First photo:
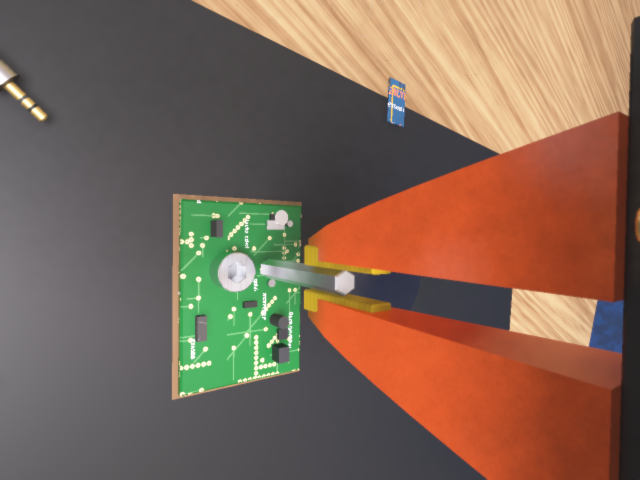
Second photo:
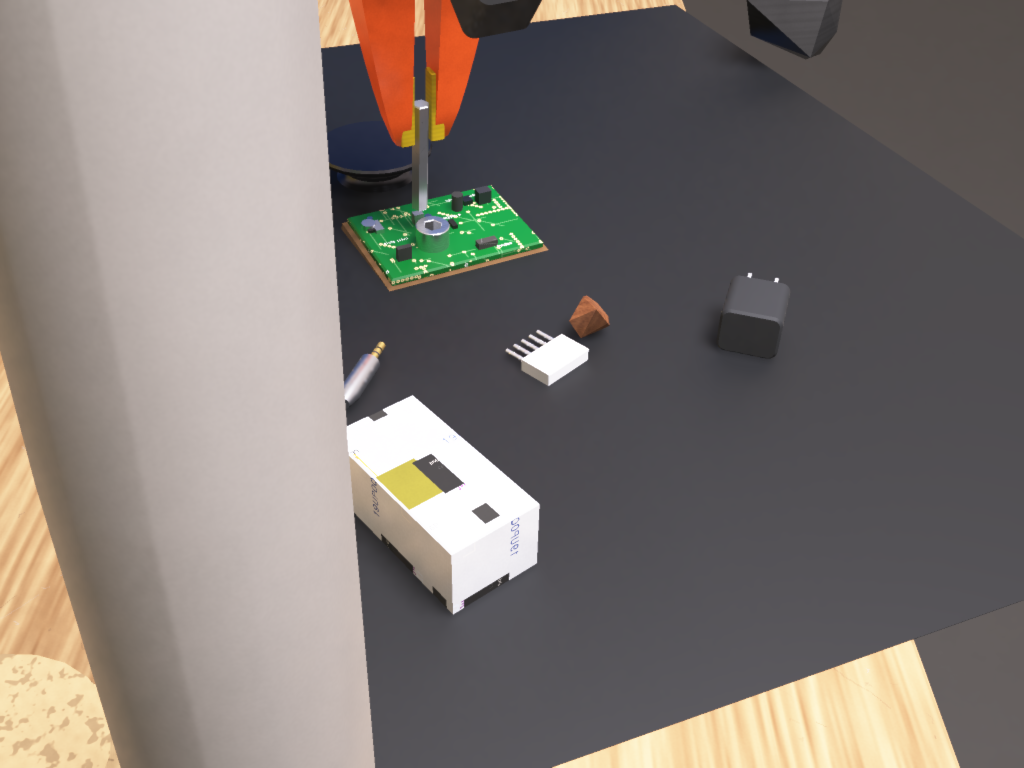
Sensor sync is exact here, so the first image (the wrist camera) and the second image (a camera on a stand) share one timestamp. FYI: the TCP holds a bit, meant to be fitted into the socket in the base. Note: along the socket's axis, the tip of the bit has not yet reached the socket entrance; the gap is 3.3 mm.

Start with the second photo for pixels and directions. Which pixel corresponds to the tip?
(419, 207)

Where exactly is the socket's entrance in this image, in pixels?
(432, 224)

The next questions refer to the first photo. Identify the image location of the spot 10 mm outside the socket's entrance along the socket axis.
(247, 274)

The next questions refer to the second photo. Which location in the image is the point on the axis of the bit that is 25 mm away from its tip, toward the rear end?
(420, 165)

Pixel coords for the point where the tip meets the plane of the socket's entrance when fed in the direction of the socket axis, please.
(419, 212)

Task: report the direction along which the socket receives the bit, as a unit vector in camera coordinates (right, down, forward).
[-0.05, 0.74, 0.67]

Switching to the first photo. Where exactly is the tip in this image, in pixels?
(268, 268)

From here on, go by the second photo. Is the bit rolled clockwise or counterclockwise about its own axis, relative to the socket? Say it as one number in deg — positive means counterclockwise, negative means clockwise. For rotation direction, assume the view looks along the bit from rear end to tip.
0

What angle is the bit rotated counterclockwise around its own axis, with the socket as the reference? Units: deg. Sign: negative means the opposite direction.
0

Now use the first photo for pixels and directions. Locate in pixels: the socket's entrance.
(237, 272)

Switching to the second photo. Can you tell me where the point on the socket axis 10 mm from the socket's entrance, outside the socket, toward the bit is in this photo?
(432, 207)

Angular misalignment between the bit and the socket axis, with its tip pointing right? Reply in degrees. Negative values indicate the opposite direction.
-1

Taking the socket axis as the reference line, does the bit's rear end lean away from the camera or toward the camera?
Toward

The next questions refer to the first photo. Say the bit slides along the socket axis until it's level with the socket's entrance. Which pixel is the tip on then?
(264, 267)

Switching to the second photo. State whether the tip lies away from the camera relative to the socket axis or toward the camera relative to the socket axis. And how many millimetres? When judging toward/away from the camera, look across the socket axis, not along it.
11.2 mm away

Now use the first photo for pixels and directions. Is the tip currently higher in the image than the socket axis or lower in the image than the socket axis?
Higher

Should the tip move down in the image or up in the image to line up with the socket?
Down

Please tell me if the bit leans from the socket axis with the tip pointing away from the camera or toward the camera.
Away

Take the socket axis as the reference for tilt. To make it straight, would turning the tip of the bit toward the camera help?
Yes
